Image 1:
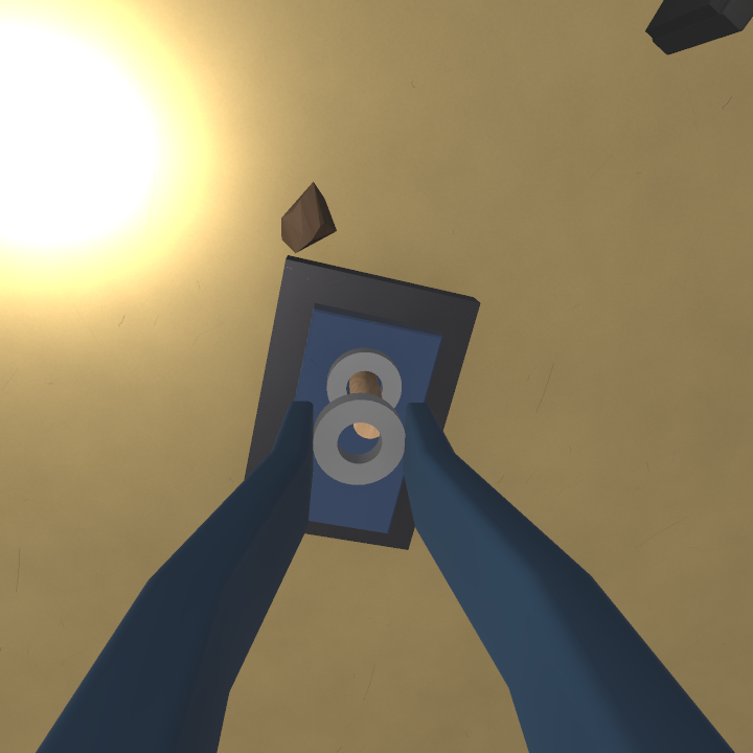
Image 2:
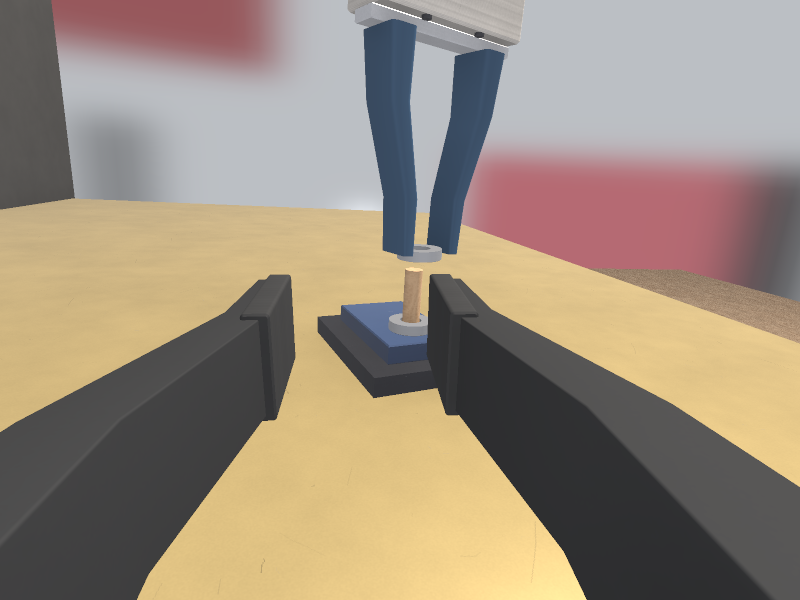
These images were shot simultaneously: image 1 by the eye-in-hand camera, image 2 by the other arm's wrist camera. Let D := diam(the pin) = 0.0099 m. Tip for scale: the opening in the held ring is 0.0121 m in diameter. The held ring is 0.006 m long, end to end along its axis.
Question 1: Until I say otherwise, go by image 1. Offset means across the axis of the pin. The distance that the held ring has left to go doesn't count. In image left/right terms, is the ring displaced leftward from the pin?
Yes

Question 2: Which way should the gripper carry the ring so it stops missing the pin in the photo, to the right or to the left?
It should carry it to the right.

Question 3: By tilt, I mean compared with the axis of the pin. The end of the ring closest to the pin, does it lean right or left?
It leans left.

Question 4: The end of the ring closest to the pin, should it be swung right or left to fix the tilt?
It should be swung right.

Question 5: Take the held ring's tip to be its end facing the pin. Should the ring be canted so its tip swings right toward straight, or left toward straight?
Right
